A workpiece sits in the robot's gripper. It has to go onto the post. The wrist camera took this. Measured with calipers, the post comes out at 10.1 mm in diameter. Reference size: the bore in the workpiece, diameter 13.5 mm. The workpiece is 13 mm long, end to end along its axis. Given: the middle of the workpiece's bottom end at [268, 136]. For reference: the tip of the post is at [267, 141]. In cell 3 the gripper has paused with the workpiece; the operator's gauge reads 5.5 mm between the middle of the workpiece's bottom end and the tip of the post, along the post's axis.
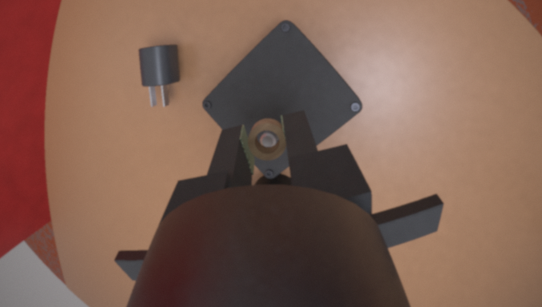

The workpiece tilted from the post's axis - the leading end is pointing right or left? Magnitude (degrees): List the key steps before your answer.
Leading end at [268, 136]
10 mm back along its center line: [267, 140]
If it were straight, that would be at [264, 141]
The difference has a component of 3.2 px right
At about 1.74 px/mm, that's 3.2 / 1.74 = 1.8 mm
Its tail end leans asin(1.8 / 10) = 10° that way, so its leading end points left
Answer: 10° left
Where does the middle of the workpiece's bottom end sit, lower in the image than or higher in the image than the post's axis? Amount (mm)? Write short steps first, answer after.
Leading end at [268, 136], post at [267, 141]
Gap along the axis ≈ 5.5 mm
Pushed straight on, it lands at [270, 133]
Its miss has a component of 8.6 px toward the top of the picture
Scale that way ≈ 1.52 px/mm
Offset = 8.6 / 1.52 = 5.7 mm
Answer: 5.7 mm higher
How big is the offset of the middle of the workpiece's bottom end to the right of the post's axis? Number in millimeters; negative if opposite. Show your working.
Leading end at [268, 136], post at [267, 141]
Gap along the axis ≈ 5.5 mm
Pushed straight on, it lands at [270, 133]
Its miss has a component of 2.8 px right
Scale that way ≈ 1.58 px/mm
Offset = 2.8 / 1.58 = 1.8 mm
Answer: 1.8
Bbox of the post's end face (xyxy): [261, 136, 273, 147]
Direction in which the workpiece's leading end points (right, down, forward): [0.06, -0.23, 0.97]
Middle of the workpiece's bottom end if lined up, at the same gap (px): [265, 144]
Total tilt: 11°
